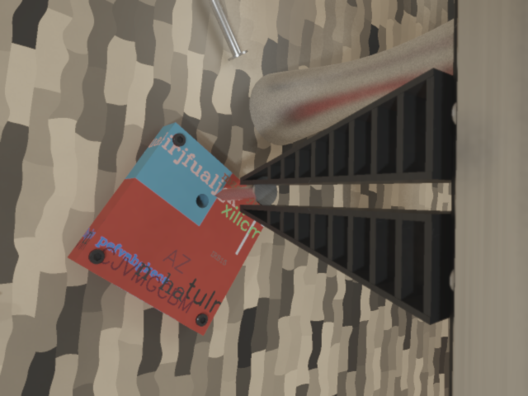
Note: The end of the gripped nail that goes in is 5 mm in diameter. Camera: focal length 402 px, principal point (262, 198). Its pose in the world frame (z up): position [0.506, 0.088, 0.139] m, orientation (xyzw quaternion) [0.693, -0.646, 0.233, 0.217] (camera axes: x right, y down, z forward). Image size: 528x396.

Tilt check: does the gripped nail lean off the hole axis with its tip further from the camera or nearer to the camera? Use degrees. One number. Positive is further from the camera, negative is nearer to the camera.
-1
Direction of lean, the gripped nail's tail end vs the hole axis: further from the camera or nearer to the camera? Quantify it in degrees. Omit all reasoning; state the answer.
Further, 1°
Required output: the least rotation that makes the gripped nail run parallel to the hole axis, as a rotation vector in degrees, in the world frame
[-1, -3, 0]
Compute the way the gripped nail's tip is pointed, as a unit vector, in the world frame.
[-0.05, 0.02, -1.00]
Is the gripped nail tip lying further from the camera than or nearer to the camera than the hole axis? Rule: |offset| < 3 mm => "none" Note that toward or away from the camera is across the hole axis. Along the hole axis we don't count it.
none
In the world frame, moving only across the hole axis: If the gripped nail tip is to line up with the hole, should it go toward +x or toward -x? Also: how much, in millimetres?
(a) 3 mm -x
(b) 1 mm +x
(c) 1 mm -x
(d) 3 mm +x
a
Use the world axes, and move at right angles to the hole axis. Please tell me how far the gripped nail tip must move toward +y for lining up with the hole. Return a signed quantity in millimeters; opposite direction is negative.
2
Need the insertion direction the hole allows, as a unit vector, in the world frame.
[0.00, 0.00, -1.00]
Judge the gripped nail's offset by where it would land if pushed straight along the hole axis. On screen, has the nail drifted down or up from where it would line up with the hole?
Up
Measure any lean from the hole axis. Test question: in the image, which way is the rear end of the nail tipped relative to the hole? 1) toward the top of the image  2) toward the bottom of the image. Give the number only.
1
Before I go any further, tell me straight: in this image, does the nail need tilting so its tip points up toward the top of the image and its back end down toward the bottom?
Yes
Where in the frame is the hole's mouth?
(202, 201)
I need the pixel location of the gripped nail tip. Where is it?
(215, 195)
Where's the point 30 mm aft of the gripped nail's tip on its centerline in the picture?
(257, 191)
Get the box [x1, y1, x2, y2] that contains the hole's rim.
[196, 193, 208, 208]
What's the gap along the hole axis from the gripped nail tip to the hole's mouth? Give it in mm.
8 mm
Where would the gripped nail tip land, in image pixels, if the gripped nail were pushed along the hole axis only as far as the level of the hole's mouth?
(206, 195)
